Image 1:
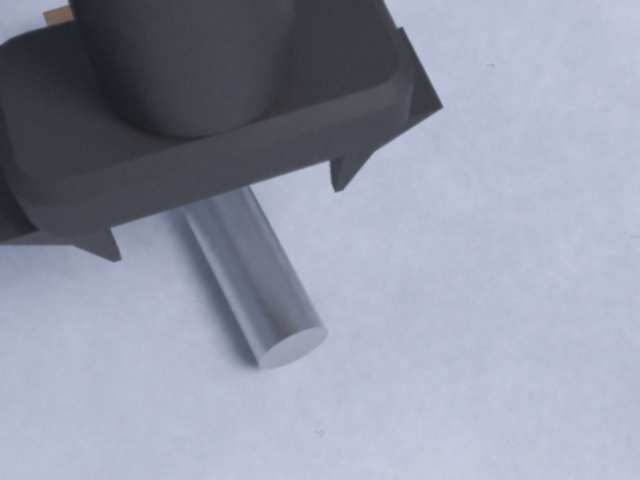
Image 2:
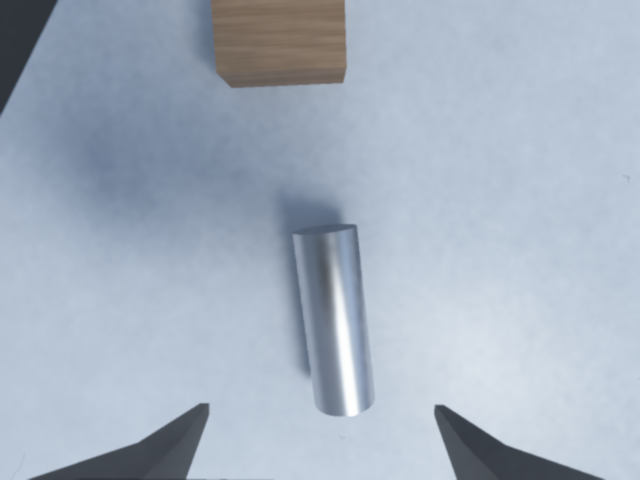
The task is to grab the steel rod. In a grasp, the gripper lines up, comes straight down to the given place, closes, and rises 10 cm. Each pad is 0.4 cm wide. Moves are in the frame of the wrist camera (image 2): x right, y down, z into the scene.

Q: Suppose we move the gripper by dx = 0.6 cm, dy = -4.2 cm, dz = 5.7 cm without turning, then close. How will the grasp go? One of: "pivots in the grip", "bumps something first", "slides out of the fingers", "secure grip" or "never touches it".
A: secure grip

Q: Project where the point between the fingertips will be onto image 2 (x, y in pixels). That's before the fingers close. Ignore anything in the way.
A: (333, 266)

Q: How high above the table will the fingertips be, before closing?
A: 0.9 cm
